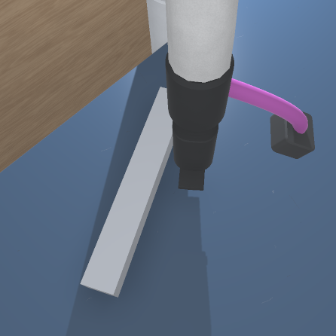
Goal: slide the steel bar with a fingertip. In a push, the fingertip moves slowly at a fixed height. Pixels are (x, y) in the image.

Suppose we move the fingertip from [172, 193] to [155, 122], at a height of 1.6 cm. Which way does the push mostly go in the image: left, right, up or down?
up

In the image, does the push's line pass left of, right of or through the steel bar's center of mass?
Right of it

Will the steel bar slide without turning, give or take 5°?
No.
